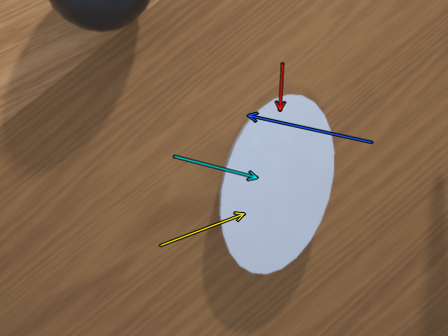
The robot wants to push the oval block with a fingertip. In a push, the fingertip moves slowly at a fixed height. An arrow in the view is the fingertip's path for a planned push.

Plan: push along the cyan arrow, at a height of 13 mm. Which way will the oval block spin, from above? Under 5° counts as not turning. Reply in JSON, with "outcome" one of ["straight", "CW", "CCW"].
{"outcome": "straight"}
